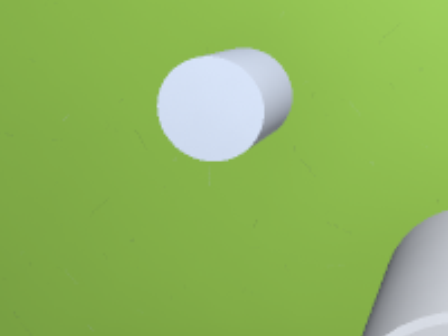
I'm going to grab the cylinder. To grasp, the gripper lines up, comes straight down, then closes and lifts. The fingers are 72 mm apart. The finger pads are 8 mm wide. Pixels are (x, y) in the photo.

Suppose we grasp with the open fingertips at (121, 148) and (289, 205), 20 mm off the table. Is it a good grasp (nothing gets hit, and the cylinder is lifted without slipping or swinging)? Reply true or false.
false
